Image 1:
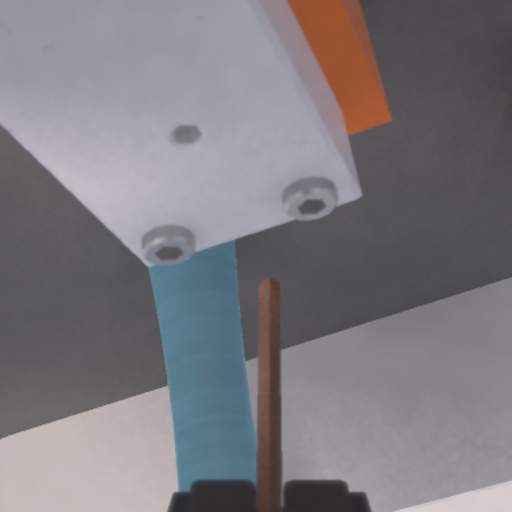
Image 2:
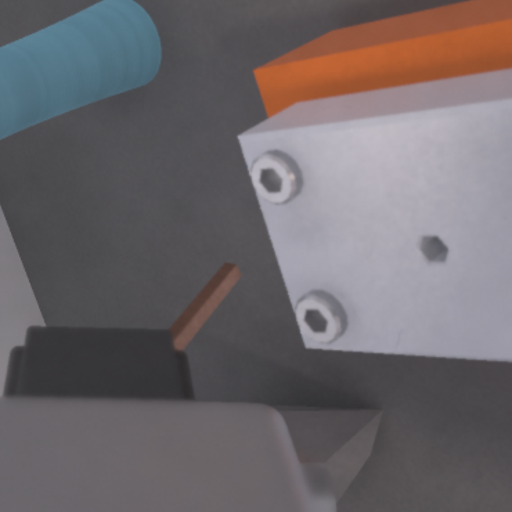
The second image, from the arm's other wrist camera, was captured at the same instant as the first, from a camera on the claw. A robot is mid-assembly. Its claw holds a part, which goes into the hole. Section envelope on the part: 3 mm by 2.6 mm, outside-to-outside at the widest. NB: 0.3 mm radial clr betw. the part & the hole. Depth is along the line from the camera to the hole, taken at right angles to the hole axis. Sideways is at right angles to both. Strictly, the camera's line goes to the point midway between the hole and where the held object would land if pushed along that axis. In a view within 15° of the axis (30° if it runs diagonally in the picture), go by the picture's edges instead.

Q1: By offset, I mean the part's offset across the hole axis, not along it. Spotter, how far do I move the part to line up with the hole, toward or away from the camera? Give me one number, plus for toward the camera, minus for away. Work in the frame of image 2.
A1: +21.7 mm
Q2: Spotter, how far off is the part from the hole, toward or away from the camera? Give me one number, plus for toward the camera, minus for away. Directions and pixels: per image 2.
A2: -21.7 mm
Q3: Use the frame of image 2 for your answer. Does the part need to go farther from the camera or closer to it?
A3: Closer to the camera, by 21.7 mm.
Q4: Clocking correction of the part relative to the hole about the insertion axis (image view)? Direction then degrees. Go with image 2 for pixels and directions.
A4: CCW 21 deg
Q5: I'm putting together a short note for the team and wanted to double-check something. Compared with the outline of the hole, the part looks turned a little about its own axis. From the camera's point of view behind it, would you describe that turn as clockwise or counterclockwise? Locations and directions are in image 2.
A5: Clockwise
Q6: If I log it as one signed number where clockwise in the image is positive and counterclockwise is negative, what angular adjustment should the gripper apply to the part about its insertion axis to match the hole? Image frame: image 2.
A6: -21°
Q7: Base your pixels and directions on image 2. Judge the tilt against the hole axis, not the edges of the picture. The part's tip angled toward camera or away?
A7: away
